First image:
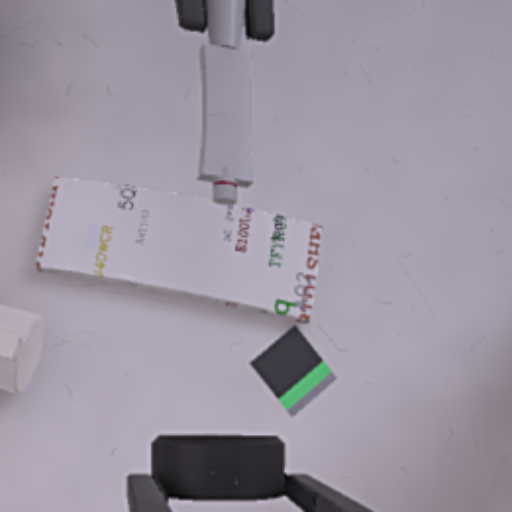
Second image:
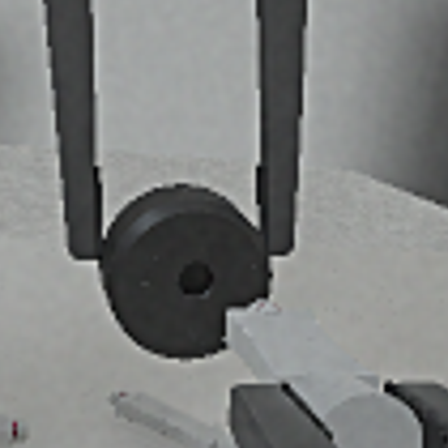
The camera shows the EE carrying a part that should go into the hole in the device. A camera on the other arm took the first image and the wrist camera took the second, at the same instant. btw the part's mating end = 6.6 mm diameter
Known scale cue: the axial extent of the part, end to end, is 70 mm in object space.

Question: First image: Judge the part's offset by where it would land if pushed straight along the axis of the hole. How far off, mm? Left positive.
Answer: -5.2 mm
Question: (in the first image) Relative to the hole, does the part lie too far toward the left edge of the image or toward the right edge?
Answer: It lies too far toward the right edge.
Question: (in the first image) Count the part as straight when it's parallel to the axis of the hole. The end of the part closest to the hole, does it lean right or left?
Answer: It leans left.
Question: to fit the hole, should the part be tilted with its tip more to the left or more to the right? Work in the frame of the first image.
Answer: right
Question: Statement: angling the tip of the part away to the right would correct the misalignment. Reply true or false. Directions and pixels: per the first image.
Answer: true
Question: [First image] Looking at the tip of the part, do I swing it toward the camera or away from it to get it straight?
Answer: Toward
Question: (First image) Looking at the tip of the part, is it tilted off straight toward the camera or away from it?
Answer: Away
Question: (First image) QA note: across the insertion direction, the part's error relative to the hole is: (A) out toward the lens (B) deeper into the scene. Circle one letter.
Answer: A
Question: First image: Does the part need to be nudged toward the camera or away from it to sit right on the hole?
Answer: Away from it
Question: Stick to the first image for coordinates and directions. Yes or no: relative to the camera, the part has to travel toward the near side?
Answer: No
